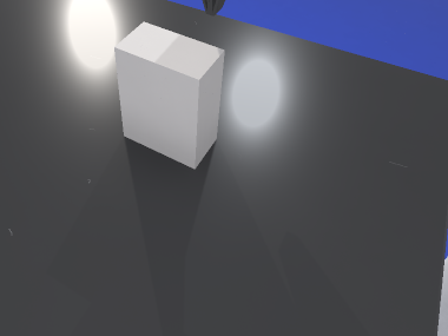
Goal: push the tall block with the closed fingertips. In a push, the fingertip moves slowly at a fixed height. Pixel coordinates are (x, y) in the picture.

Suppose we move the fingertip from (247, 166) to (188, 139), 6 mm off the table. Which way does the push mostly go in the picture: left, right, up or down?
left

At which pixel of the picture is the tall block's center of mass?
(169, 96)

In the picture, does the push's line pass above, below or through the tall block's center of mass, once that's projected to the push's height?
Through it

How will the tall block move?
It slides along with almost no turn.
